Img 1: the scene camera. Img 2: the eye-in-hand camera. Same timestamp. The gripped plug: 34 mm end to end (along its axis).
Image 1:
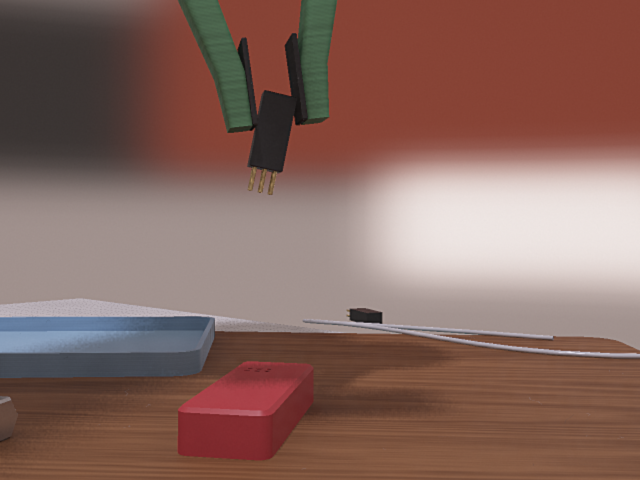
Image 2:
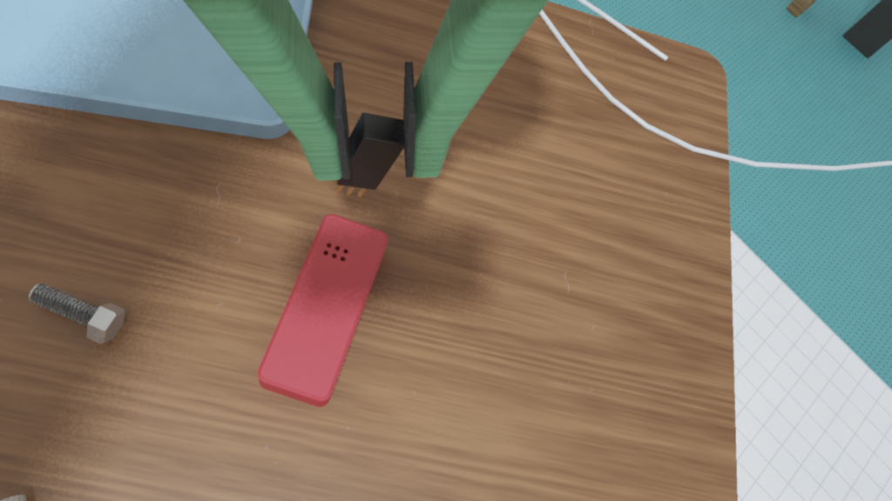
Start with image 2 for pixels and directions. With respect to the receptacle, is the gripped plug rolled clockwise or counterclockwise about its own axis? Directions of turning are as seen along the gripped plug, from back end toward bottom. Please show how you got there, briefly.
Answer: Across its bottom, its midline runs from (335, 186) to (361, 190)
Matched to the receptacle, that would run from (336, 182) to (360, 194)
So it's rolled about 21° counterclockwise
Answer: counterclockwise
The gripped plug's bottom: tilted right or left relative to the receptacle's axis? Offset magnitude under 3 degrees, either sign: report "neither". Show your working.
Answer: Bottom at (348, 188)
30 mm back along its center line: (379, 136)
If it were straight, that would be at (358, 133)
The difference has a component of 21.8 px right
At about 3.84 px/mm, that's 21.8 / 3.84 = 5.7 mm
Its back end leans asin(5.7 / 30) = 11° that way, so its bottom points left
Answer: left
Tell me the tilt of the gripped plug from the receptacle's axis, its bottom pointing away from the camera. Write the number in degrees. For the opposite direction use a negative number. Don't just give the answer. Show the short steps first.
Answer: Bottom at (348, 188)
30 mm back along its center line: (379, 136)
If it were straight, that would be at (358, 133)
The difference has a component of 2.6 px farther from the camera
At about 3.19 px/mm, that's 2.6 / 3.19 = 0.8 mm
Its back end leans asin(0.8 / 30) = 2° that way, so its bottom points closer to the camera
Answer: -2
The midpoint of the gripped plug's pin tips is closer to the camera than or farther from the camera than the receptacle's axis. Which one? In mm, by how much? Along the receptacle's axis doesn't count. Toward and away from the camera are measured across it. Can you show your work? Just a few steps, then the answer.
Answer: Image 2: bottom at (348, 188), receptacle at (336, 251)
Image 1: bottom at (259, 192), receptacle at (258, 369)
Let g be the gap along the axis, d the offset away from image 2's camera, and s the offset to the right in image 2
s ≈ 0.5 mm
In image 2 it looks 19.7 mm out along the axis: 0.4 g + 0.92 d = 19.7
In image 1 it looks 60.0 mm out along the axis: 0.98 g + 0.19 d - 0.01 s = 60.0
Solving: g = 62.3 mm, d = -5.7 mm
Answer: closer, 5.7 mm
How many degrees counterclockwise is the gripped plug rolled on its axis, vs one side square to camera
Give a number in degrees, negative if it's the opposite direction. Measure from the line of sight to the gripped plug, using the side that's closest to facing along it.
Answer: 27
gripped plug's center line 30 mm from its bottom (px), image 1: (277, 107)
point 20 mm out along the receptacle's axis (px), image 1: (258, 313)
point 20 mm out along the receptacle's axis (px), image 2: (339, 230)
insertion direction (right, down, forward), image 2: [-0.22, 0.39, 0.89]
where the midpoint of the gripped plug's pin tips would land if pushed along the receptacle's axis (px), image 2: (335, 264)
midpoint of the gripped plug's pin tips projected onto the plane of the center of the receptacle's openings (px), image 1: (258, 372)
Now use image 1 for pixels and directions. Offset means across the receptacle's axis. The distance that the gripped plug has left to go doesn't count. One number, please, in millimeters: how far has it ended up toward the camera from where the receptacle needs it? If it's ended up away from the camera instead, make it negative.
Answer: +5.4 mm
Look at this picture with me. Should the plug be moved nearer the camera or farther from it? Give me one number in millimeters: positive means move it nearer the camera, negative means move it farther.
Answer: -5.4 mm
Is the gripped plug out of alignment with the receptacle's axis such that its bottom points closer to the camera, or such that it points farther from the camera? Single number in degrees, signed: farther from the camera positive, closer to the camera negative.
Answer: -1
